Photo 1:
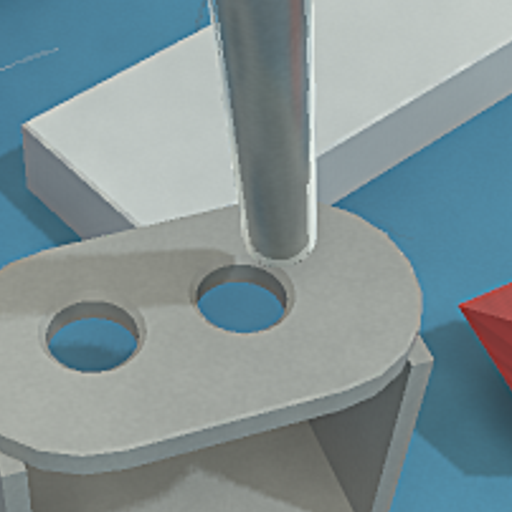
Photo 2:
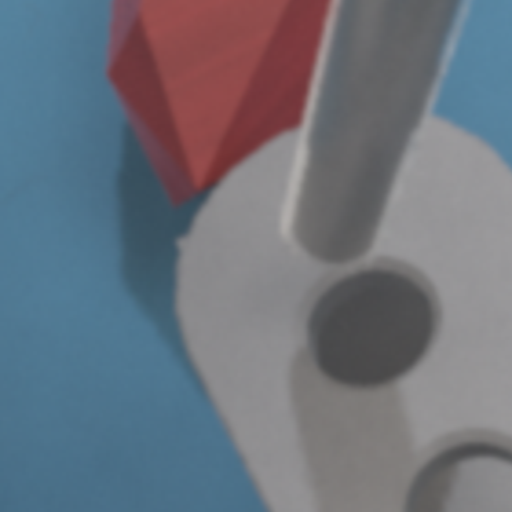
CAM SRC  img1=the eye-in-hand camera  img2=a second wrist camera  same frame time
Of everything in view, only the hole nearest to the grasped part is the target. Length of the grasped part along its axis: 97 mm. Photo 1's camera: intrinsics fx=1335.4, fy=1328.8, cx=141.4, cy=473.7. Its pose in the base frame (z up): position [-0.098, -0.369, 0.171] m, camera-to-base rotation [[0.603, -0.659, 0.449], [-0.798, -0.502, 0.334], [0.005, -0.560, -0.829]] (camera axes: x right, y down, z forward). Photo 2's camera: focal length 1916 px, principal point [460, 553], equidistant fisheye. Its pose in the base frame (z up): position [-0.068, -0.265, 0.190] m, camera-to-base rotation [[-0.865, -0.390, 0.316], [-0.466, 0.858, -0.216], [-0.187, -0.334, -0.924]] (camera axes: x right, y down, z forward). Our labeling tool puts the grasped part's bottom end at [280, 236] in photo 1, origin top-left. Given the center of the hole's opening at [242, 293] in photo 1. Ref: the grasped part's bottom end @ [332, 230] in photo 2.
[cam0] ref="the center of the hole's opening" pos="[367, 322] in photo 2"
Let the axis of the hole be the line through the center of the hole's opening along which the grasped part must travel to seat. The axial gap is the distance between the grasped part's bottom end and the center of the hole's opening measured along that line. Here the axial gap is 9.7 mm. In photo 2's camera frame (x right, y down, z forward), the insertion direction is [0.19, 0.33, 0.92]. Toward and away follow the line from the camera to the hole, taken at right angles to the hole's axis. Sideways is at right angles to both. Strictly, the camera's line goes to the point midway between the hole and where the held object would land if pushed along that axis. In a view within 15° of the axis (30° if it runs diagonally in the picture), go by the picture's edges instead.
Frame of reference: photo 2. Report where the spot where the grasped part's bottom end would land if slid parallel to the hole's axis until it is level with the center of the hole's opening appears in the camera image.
[360, 284]
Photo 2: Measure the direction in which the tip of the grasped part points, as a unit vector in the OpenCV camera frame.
[-0.18, 0.25, 0.95]
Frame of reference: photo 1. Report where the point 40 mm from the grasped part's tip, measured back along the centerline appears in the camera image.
[264, 52]
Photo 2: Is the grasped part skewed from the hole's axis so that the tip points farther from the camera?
Yes
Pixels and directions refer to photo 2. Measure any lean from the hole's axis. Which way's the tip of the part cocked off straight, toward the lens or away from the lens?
Away
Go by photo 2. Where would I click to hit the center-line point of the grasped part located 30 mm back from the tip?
[385, 50]
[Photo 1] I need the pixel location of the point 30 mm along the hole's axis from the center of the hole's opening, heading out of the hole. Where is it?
[261, 100]
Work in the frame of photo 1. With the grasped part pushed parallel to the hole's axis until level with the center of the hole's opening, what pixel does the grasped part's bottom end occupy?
[272, 292]
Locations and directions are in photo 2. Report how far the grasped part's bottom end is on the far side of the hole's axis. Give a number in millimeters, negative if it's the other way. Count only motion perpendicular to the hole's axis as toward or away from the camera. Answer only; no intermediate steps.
+4
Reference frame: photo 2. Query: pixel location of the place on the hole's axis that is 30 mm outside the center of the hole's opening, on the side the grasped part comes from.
[271, 139]
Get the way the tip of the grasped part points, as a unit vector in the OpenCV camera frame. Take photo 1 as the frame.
[0.13, 0.24, 0.96]
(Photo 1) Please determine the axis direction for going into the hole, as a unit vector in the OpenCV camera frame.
[-0.01, 0.56, 0.83]
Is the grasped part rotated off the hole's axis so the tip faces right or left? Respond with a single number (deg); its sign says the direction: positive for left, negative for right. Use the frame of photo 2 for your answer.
+16.9
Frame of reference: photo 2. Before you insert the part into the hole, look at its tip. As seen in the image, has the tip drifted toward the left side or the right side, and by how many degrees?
The left side, 16.9 degrees
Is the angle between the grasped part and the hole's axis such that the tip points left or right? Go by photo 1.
Right
